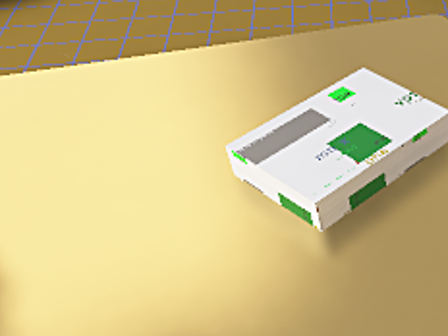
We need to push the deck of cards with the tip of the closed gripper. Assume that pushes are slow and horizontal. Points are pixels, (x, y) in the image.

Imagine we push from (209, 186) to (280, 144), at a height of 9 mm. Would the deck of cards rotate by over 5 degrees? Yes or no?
Yes
